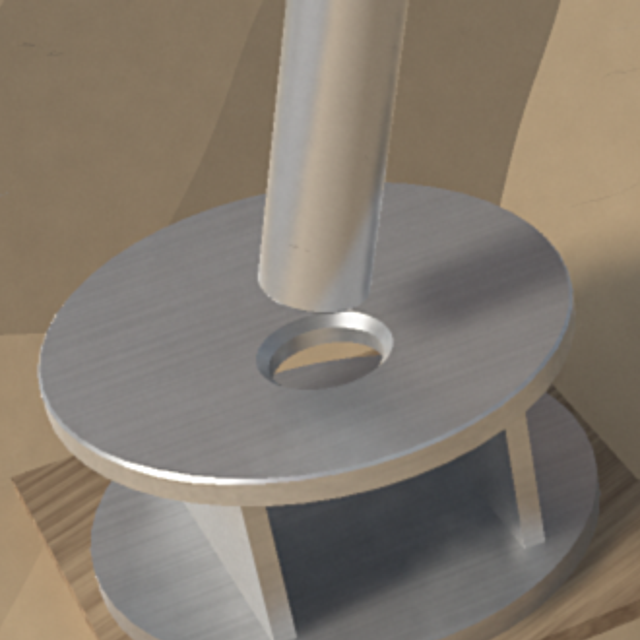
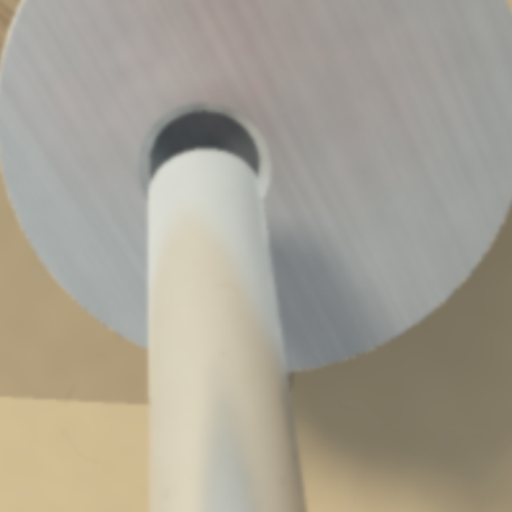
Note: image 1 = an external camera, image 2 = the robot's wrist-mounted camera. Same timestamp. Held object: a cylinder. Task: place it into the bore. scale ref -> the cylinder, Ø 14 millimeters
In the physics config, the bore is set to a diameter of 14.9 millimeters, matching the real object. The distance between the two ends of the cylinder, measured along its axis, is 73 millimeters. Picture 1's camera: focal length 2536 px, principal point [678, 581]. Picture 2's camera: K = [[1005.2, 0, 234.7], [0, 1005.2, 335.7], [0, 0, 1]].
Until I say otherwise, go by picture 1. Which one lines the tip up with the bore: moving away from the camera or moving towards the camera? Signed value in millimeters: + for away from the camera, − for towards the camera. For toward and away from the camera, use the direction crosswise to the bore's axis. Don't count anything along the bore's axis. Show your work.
Picture 1: tip at [313, 288], bore at [324, 350]
Picture 2: tip at [204, 194], bore at [204, 168]
Let g be the gap along the axis, d the offset away from picture 1's camera, and s the offset to the right in picture 1
s ≈ 0.3 mm
In picture 1 it looks 7.9 mm out along the axis: 0.84 g + 0.54 d = 7.9
In picture 2 it looks 0.3 mm across the axis (right is positive): 0.95 d + 0.31 s = 0.3
Solving: g = 9.3 mm, d = 0.2 mm
Final answer: -0.2

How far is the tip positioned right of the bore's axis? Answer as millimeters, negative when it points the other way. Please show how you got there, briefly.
Tip at [313, 288], bore at [324, 350]
Gap along the axis ≈ 9.2 mm
Pushed straight in, it lands at [326, 348]
Its miss has a component of 2.4 px right
Scale that way ≈ 7.87 px/mm
Offset = 2.4 / 7.87 = 0.3 mm
Final answer: 0.3

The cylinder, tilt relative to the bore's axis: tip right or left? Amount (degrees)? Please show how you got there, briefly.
Tip at [313, 288]
30 mm back along its center line: [339, 69]
If it were straight, that would be at [268, 73]
The difference has a component of 70.4 px right
At about 8.48 px/mm, that's 70.4 / 8.48 = 8.3 mm
Its tail end leans asin(8.3 / 30) = 16° that way, so its tip points left
Final answer: 16° left
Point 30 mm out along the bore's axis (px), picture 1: [280, 143]
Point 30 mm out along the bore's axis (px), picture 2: [197, 259]
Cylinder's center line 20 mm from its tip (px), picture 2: [212, 300]
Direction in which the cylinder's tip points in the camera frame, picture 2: [-0.07, -0.69, 0.72]
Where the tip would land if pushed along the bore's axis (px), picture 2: [206, 170]
